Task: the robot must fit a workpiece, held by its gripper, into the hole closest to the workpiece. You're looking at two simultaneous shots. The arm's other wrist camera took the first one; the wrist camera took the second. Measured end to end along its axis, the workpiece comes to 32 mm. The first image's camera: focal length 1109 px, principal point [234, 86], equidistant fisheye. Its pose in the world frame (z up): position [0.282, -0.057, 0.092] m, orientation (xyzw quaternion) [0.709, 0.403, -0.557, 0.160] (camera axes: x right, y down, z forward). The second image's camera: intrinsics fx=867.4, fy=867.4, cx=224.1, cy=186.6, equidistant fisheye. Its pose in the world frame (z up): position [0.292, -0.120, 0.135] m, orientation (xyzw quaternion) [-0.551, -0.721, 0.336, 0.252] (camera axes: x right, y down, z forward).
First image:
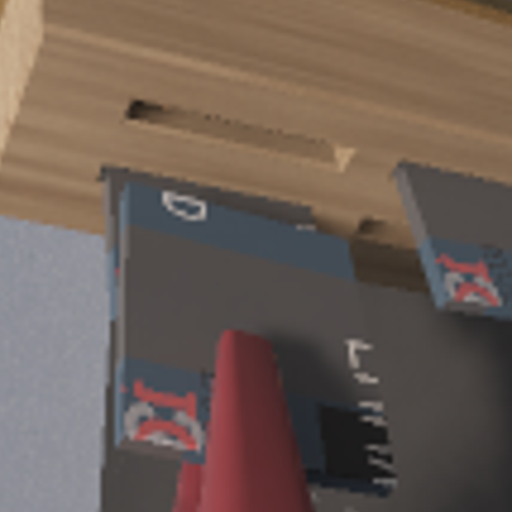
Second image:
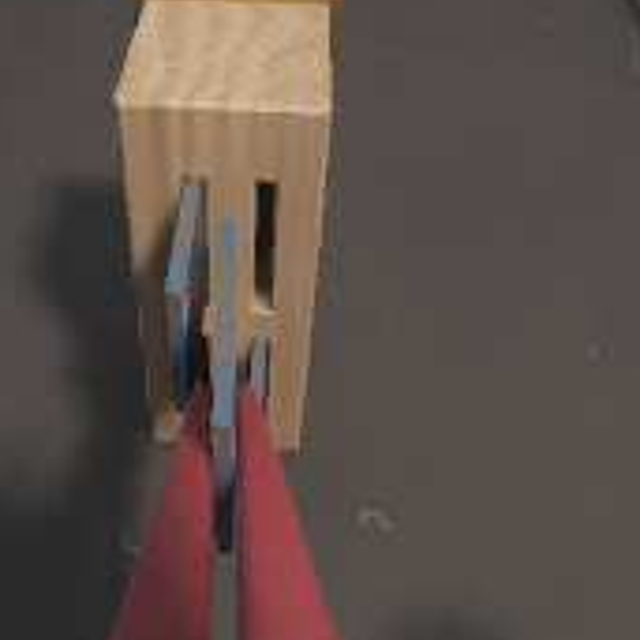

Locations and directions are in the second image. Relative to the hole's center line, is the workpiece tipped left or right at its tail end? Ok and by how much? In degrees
3.5° right

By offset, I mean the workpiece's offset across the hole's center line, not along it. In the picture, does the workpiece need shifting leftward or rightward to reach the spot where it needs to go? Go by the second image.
It needs shifting rightward.

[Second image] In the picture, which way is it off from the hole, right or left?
left

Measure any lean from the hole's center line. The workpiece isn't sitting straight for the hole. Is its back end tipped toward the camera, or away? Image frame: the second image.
Toward
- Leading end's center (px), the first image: [236, 217]
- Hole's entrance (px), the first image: [241, 137]
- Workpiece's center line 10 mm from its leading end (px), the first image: [243, 284]
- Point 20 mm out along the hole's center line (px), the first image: [270, 279]
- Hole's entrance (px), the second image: [262, 251]
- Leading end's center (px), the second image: [228, 292]
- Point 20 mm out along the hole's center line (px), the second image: [254, 367]
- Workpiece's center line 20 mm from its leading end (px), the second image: [225, 409]
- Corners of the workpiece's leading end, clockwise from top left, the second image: [219, 219], [236, 219], [235, 356], [220, 356]
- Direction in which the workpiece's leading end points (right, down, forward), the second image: [0.02, -0.57, 0.82]
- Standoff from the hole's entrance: 7.9 mm
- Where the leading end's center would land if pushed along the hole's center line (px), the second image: [232, 250]
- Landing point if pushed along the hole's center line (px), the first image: [227, 165]
